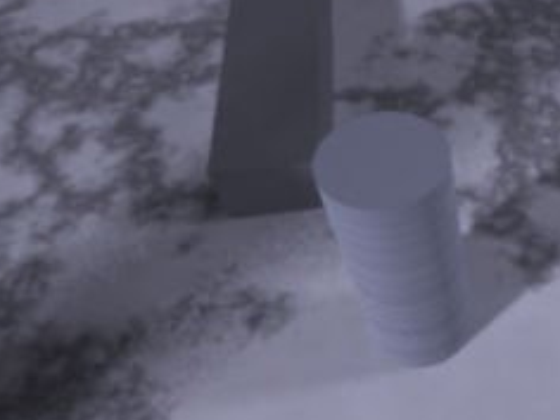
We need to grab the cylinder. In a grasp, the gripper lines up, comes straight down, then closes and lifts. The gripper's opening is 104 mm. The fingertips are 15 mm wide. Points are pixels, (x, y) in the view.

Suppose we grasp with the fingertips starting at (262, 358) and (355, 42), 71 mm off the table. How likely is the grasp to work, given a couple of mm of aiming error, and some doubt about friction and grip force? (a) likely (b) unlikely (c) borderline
c
